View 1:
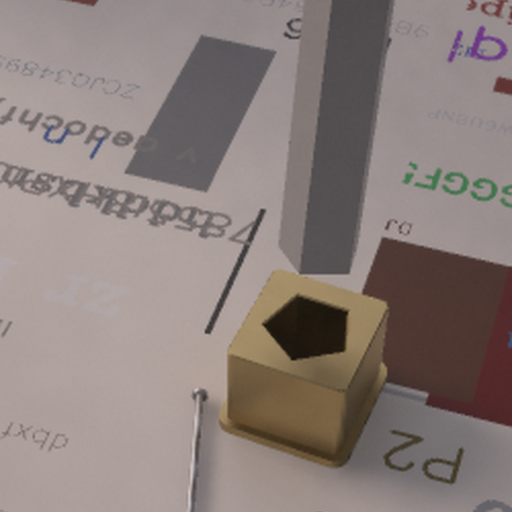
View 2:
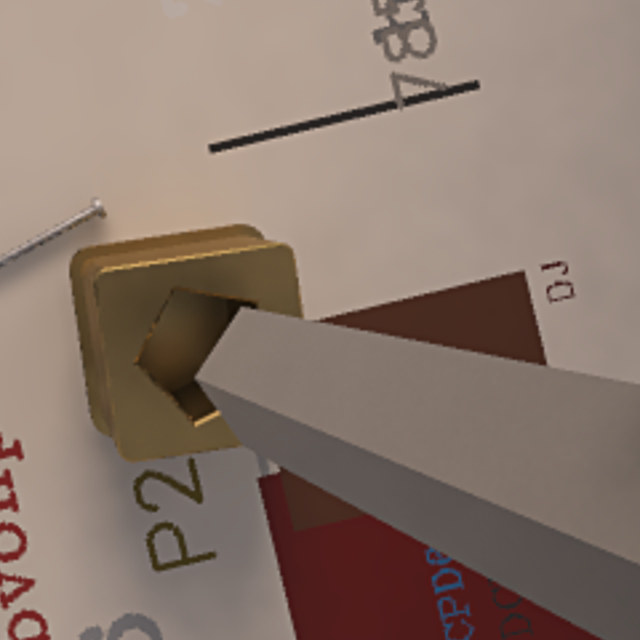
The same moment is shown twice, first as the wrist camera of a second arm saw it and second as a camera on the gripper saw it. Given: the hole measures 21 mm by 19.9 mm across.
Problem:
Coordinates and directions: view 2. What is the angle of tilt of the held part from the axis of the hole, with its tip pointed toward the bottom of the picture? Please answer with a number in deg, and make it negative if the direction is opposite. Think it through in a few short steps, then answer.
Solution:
Tip at [263, 375]
50 mm back along its center line: [518, 464]
If it were straight, that would be at [424, 488]
The difference has a component of 22.4 px toward the top of the picture
At about 12.07 px/mm, that's 22.4 / 12.07 = 1.9 mm
Its tail end leans asin(1.9 / 50) = 2° that way, so its tip points toward the bottom of the picture
Final answer: +2
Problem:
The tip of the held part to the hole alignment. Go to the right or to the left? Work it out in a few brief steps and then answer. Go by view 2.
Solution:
Tip at [263, 375], hole at [206, 353]
Gap along the axis ≈ 21.4 mm
Pushed straight in, it lands at [227, 350]
Its miss has a component of 20.3 px to the right
Scale that way ≈ 6.47 px/mm
Offset = 20.3 / 6.47 = 3.1 mm
Final answer: Left
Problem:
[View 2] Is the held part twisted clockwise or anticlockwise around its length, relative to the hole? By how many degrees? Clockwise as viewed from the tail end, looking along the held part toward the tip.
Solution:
Clockwise, 8°
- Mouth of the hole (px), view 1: [309, 327]
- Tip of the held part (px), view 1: [319, 254]
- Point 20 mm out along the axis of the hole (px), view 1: [314, 267]
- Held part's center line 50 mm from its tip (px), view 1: [345, 52]
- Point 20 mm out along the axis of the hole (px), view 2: [237, 377]
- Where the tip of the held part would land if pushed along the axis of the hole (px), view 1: [314, 318]
